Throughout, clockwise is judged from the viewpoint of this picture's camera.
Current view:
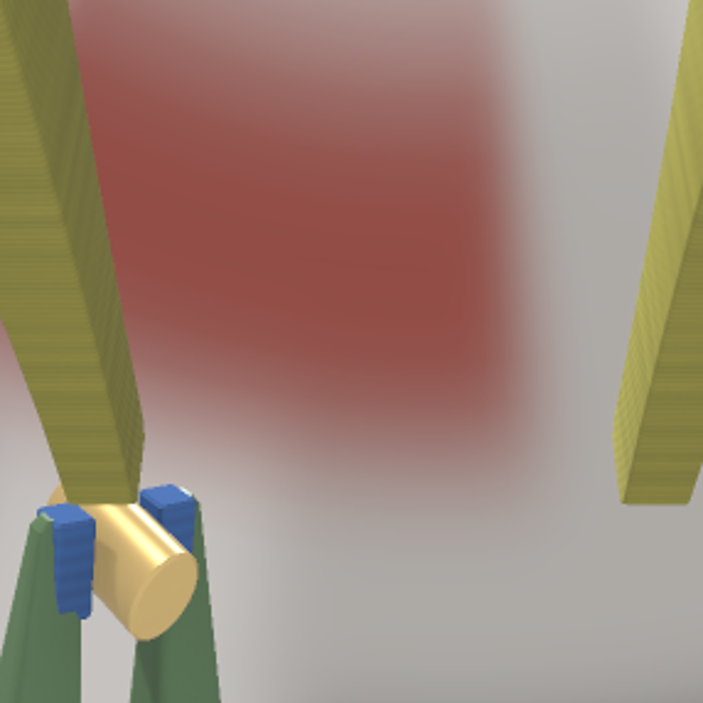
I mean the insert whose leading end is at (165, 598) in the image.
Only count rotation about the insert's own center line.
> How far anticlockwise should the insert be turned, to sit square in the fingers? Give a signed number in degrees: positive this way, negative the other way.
+30
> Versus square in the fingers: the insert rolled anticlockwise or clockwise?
Clockwise
